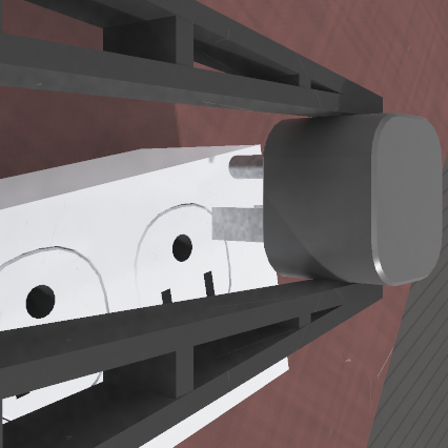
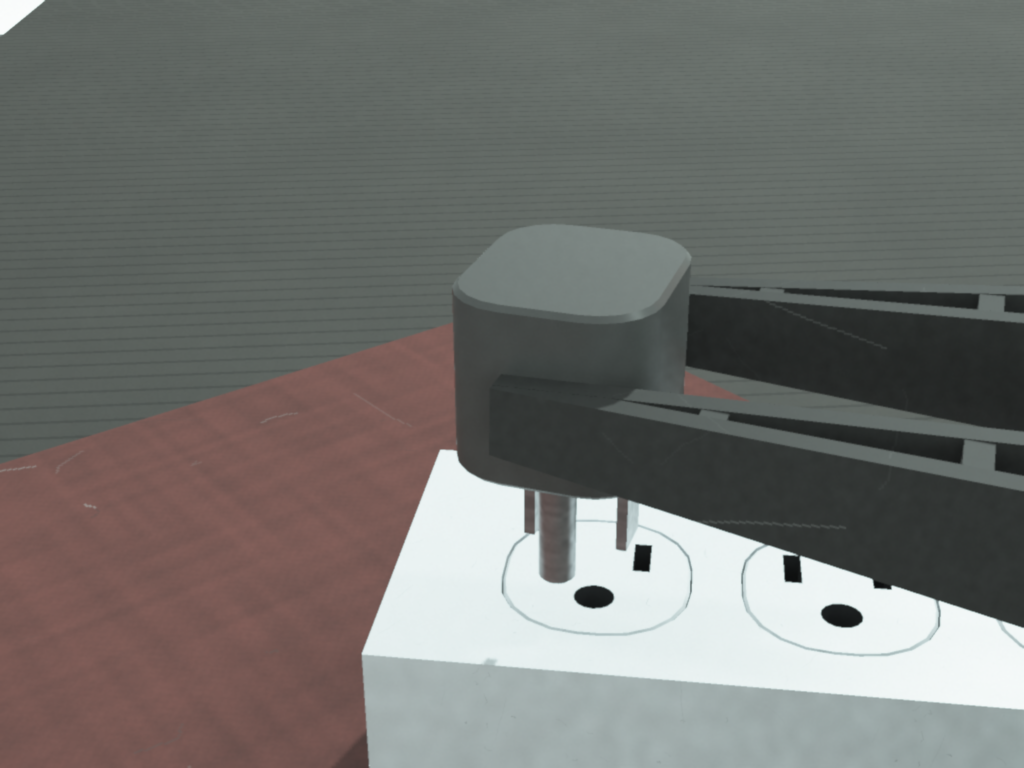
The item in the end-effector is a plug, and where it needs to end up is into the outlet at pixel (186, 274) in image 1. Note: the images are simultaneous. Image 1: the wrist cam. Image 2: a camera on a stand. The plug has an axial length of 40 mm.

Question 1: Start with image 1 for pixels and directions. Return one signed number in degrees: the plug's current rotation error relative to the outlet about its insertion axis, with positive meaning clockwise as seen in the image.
11.1
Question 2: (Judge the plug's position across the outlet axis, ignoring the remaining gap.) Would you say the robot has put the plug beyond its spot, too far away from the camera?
No
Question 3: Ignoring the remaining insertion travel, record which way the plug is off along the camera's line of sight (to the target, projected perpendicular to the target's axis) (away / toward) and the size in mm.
Toward, 2 mm
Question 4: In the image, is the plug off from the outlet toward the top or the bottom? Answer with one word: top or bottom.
top
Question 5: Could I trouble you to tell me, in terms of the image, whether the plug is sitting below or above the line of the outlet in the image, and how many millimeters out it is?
Above, 17 mm
